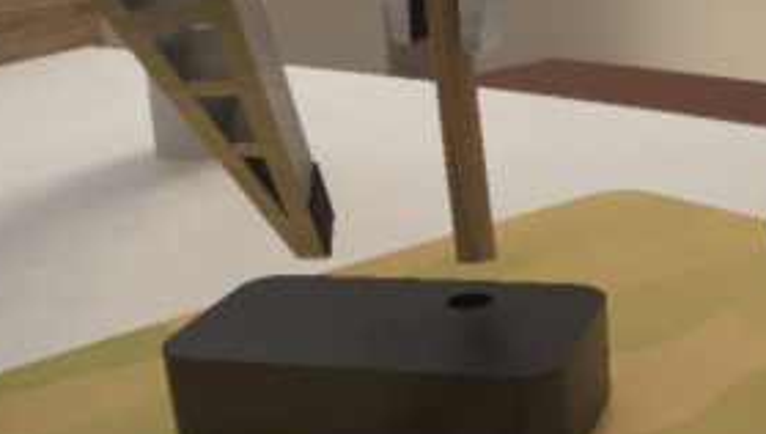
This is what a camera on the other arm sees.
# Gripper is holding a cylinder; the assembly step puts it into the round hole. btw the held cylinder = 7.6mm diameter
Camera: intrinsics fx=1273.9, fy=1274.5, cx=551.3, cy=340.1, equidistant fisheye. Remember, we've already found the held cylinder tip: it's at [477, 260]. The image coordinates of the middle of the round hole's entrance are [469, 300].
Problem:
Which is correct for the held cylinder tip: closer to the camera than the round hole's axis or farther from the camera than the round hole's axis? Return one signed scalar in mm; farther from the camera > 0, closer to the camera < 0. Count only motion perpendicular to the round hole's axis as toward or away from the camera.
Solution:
2.2
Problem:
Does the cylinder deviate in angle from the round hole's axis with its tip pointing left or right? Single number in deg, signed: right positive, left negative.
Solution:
3
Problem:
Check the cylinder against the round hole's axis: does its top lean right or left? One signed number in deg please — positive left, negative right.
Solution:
3
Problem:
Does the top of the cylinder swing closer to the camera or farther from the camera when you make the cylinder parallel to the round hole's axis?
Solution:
Closer
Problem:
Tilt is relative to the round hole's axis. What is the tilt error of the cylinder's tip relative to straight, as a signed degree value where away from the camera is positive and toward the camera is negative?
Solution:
-10°
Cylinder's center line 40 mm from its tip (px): [451, 48]
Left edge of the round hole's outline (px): [445, 302]
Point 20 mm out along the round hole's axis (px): [461, 198]
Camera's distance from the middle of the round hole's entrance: 24.0 cm
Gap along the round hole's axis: 7.1 mm
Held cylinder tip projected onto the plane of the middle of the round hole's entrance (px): [479, 296]
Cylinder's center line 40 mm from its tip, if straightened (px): [461, 50]
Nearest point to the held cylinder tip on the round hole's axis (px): [466, 265]
